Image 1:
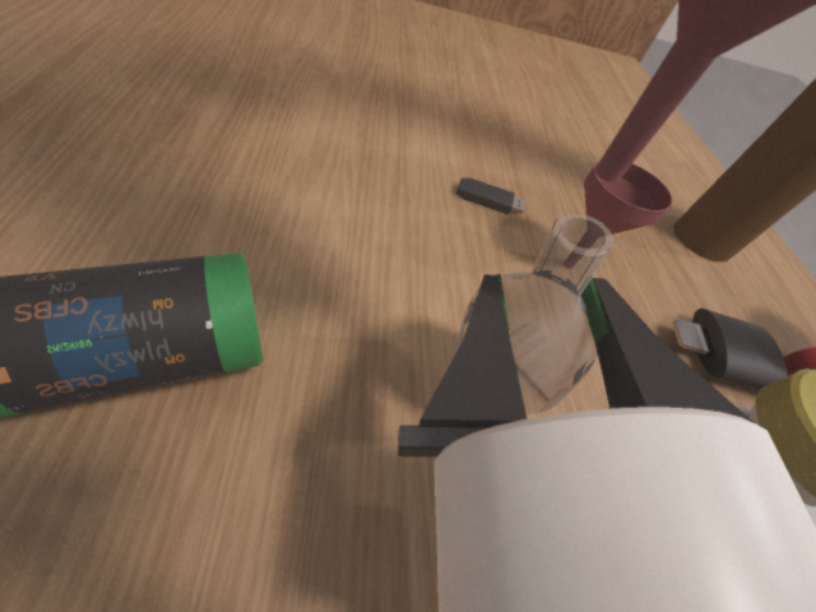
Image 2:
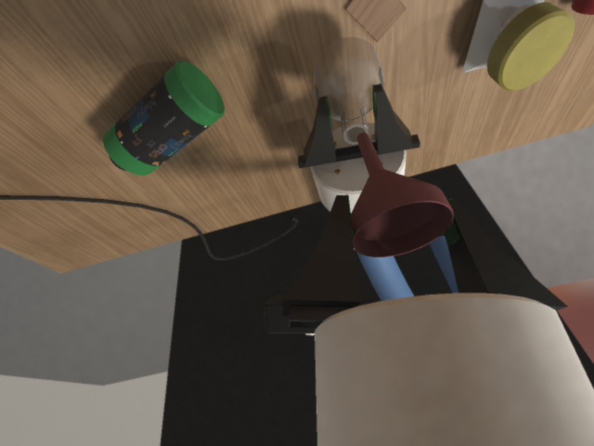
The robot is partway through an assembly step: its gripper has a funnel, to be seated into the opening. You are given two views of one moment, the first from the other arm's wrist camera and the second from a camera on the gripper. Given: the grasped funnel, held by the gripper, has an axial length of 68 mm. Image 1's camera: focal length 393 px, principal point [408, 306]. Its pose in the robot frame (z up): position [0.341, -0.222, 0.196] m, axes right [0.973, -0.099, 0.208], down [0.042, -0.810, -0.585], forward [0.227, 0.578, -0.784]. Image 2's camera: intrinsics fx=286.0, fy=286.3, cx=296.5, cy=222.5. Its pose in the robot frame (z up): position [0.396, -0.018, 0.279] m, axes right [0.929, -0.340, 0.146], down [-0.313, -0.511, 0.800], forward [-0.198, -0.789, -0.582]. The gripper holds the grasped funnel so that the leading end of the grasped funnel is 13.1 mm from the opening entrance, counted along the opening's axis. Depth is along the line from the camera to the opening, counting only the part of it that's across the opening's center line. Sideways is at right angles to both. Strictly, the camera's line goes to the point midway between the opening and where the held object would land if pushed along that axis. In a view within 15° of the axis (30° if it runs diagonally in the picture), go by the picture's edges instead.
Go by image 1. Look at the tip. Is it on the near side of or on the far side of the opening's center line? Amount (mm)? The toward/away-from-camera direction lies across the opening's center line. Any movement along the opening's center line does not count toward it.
far side, 9.0 mm
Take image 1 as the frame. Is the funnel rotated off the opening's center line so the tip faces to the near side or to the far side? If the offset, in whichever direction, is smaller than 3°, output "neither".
near side
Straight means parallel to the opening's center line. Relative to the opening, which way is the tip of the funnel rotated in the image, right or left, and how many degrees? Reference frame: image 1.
Left, 7 degrees
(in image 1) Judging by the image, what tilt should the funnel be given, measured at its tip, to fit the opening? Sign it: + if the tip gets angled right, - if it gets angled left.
7°
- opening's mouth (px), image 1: [583, 233]
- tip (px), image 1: [606, 174]
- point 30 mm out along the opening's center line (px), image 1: [639, 131]
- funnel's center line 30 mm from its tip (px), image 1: [693, 51]
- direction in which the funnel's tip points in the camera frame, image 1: [-0.19, 0.57, 0.80]
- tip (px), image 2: [362, 137]
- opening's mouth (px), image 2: [355, 134]
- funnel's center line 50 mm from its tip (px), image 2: [389, 202]
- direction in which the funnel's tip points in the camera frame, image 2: [-0.13, -0.81, 0.57]
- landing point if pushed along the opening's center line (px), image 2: [359, 122]
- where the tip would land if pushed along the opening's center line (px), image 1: [586, 212]
